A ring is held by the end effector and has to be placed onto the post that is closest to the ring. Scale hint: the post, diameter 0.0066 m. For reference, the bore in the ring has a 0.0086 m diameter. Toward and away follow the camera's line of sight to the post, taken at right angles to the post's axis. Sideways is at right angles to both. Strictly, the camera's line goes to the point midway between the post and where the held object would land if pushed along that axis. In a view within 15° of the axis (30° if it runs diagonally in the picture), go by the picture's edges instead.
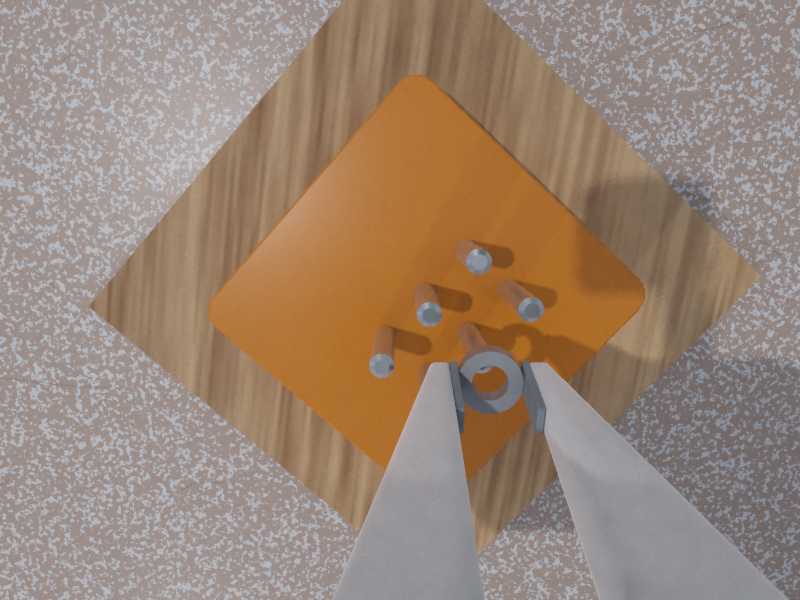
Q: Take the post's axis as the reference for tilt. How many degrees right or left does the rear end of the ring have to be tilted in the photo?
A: 4° right.

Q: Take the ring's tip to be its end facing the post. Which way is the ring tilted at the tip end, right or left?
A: Right

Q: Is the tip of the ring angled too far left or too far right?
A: Too far right

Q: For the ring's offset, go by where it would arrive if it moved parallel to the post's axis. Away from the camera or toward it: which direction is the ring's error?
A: Away from the camera.

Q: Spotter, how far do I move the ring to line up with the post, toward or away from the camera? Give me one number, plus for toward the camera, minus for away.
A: +1.1 mm

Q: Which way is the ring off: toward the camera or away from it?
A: Away from the camera, 1.1 mm.
